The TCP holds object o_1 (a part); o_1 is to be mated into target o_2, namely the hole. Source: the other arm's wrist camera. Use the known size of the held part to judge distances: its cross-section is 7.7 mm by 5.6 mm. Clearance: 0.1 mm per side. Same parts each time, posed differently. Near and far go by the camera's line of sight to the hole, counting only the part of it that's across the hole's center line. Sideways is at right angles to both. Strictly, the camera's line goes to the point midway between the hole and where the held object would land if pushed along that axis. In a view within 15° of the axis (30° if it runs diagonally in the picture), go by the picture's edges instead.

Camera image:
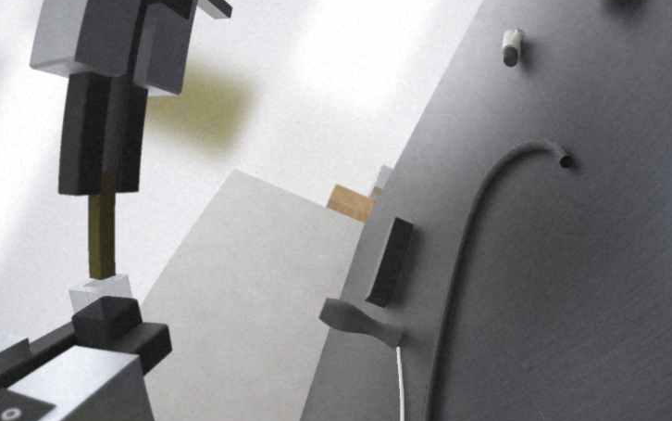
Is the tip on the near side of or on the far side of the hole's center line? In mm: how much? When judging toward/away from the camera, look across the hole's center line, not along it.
2 mm to the far side
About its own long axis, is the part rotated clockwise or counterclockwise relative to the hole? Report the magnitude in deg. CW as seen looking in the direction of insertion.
2 degrees clockwise
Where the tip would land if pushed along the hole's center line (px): (103, 279)

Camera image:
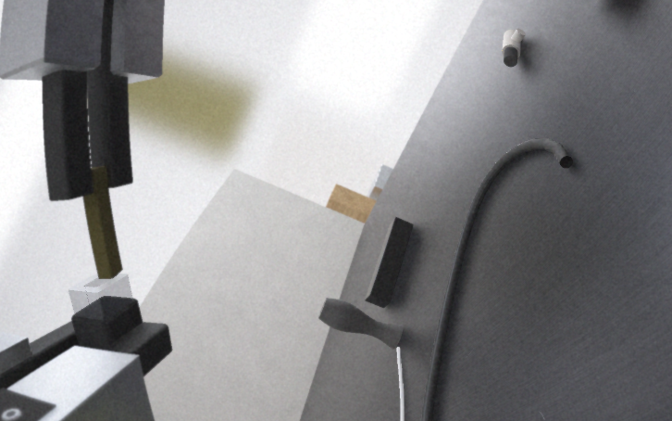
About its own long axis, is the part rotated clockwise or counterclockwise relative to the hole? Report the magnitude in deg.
11 degrees counterclockwise
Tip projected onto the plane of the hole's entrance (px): (112, 279)

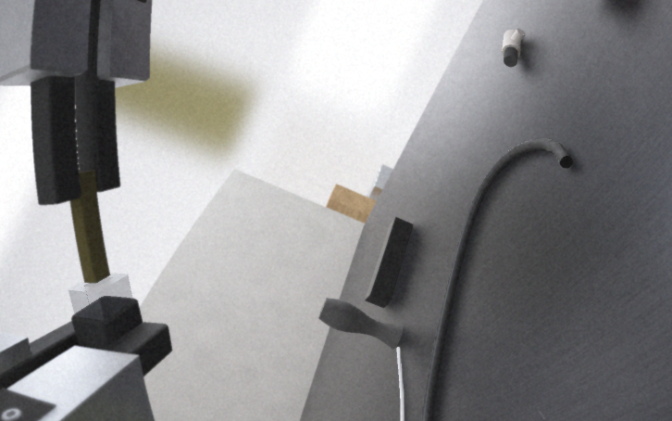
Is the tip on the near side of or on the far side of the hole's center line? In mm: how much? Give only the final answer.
0 mm
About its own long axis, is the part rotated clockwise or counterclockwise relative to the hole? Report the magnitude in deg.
0 degrees
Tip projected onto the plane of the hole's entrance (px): (98, 281)

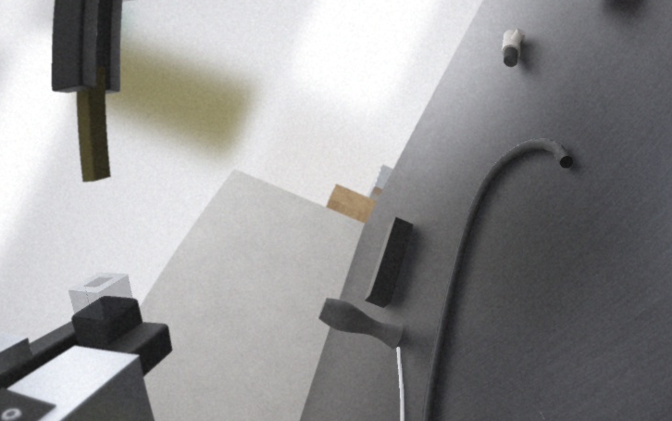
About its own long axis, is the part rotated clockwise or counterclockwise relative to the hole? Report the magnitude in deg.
0 degrees
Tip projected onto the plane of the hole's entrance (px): (112, 280)

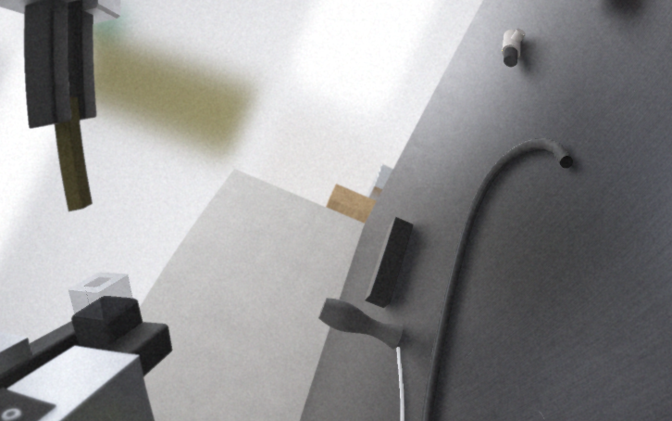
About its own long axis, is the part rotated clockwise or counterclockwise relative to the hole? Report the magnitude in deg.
19 degrees counterclockwise
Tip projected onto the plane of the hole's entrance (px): (93, 281)

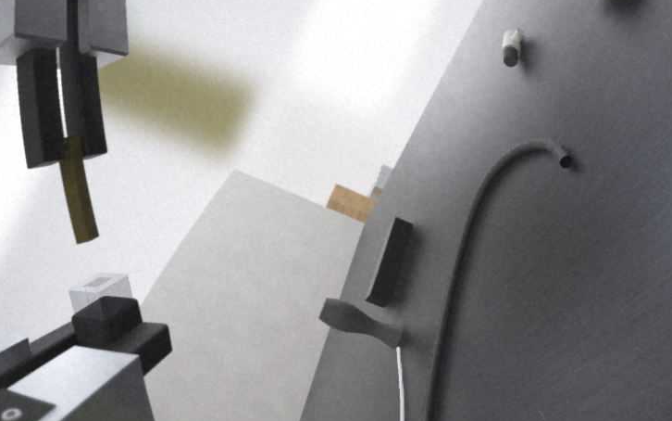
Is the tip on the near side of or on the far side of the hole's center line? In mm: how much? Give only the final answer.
6 mm to the far side
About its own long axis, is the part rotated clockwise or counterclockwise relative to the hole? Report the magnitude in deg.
19 degrees counterclockwise
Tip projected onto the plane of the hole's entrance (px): (95, 277)

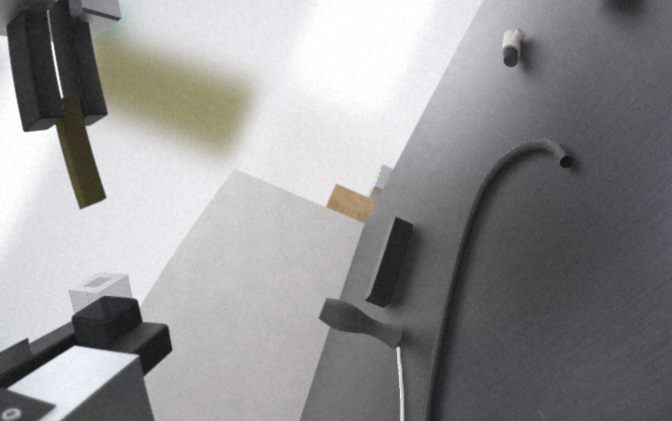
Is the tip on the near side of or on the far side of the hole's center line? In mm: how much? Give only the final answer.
3 mm to the near side
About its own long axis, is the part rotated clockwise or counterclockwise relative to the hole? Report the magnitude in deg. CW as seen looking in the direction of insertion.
20 degrees clockwise
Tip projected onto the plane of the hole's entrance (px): (107, 282)

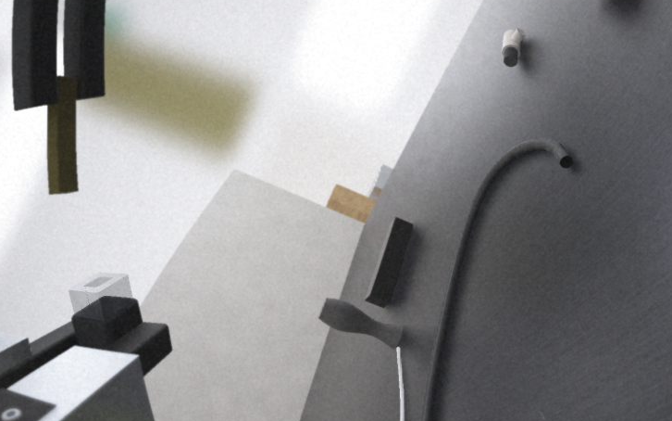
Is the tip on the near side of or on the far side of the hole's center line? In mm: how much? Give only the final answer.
6 mm to the near side
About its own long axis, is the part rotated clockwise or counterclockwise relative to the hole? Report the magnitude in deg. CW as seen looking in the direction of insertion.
1 degree clockwise
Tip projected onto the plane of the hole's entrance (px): (81, 291)
